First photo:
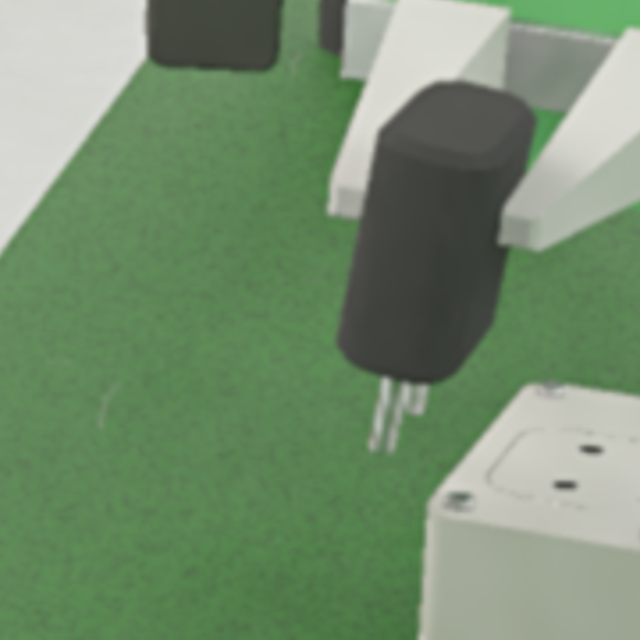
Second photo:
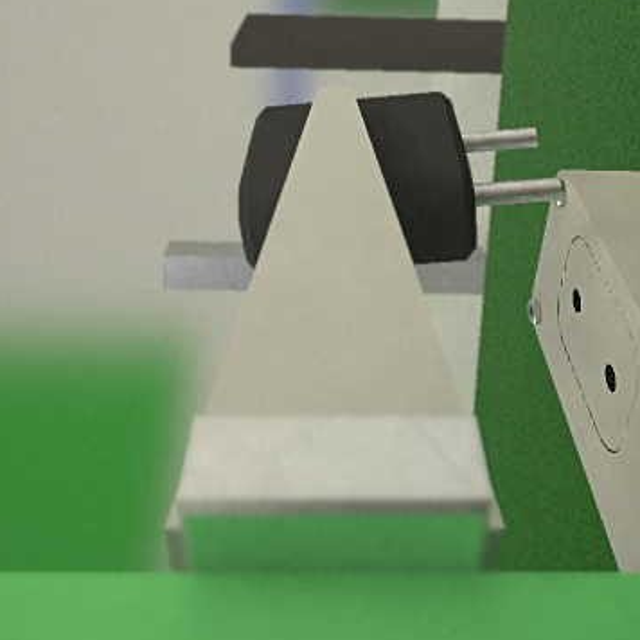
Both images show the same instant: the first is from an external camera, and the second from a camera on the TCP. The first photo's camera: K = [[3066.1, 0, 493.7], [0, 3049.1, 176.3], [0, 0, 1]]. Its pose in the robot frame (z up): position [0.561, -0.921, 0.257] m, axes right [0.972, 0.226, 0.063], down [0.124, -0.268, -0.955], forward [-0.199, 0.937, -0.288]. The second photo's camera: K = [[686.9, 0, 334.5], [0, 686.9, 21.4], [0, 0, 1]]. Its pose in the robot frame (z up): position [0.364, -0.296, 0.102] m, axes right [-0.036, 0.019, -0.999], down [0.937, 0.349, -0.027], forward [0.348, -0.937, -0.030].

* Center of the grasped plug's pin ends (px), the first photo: (395, 430)
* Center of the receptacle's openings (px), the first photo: (578, 467)
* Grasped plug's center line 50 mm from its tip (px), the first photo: (448, 178)
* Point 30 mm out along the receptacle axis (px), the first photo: (590, 314)
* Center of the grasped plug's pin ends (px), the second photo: (549, 161)
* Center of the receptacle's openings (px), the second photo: (592, 337)
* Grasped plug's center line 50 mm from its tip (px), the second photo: (311, 180)
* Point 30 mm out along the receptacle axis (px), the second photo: (445, 335)
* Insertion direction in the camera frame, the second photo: [1.00, 0.03, 0.03]
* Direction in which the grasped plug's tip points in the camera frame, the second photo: [0.99, -0.09, -0.06]
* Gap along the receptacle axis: 8.5 mm
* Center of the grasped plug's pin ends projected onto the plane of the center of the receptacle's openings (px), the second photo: (589, 161)
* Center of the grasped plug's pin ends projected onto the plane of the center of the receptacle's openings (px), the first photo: (393, 473)
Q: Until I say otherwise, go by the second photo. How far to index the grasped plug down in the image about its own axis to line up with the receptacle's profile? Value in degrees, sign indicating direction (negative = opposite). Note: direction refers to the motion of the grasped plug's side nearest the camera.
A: +2
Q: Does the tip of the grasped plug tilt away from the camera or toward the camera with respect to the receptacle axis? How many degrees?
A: Toward, 7°
